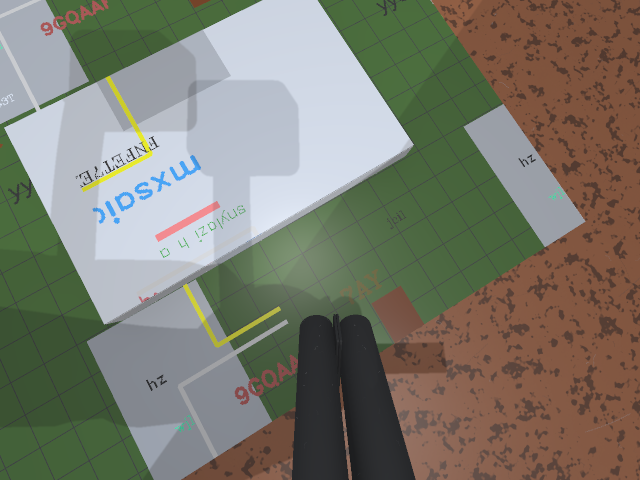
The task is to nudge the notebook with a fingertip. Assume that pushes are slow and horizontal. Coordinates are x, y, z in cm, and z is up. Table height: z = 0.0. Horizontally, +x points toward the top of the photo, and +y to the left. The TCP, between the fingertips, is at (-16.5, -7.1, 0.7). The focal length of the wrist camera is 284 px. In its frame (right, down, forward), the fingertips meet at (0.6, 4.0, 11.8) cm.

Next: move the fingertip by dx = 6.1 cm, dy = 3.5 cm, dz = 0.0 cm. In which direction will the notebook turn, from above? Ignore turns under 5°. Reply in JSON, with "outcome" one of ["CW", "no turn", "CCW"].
{"outcome": "no turn"}
